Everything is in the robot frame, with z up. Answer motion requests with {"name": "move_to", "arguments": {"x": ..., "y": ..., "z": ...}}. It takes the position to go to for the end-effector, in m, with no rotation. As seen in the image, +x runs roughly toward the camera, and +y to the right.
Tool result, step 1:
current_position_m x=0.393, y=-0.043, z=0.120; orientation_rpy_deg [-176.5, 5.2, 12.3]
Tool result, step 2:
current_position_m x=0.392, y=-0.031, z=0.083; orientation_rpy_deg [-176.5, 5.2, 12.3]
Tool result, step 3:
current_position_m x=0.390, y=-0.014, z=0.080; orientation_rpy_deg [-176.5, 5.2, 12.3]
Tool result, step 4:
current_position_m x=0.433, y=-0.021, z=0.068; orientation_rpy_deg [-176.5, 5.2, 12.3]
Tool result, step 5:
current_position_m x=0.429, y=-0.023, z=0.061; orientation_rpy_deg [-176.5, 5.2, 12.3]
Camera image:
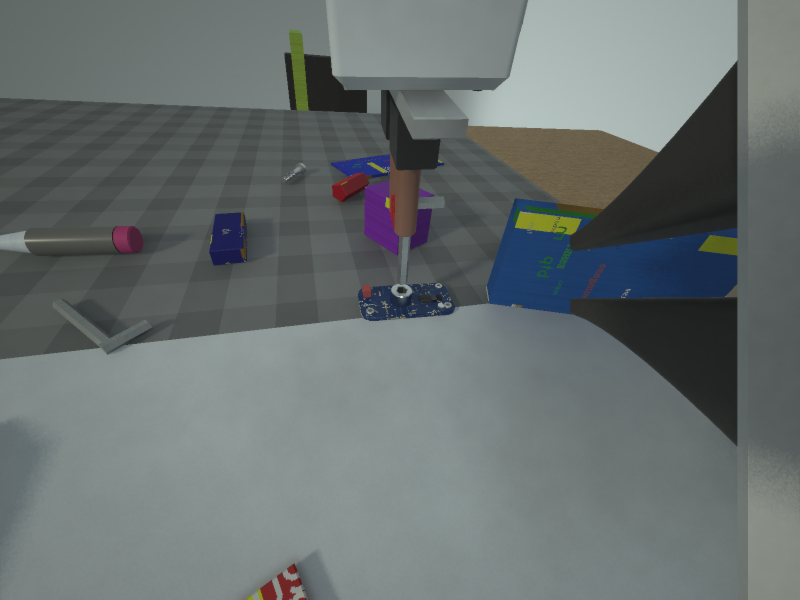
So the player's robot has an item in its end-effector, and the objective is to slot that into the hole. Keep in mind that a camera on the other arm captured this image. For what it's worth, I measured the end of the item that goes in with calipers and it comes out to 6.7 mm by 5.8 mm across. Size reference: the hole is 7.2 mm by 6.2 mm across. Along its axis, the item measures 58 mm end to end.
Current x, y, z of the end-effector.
x=0.429, y=-0.023, z=0.061
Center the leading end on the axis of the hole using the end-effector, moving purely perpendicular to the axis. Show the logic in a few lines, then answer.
Now at x=0.429, y=-0.023, z=0.061
Move by x=0.001, y=0.000, z=0.000
x: 0.429 + 0.001 = 0.430
y: -0.023 + 0.000 = -0.023
z: 0.061 + 0.000 = 0.061
Answer: {"name": "move_to", "arguments": {"x": 0.430, "y": -0.023, "z": 0.061}}
